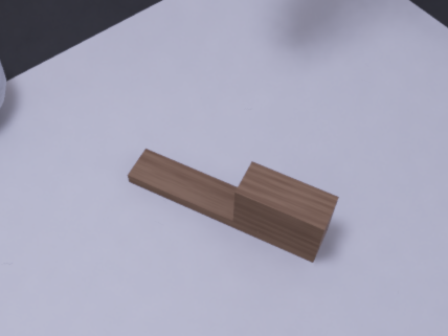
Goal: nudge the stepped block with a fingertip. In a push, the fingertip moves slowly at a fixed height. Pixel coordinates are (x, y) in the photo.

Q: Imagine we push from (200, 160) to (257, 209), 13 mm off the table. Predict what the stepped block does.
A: It slides along with almost no turn.
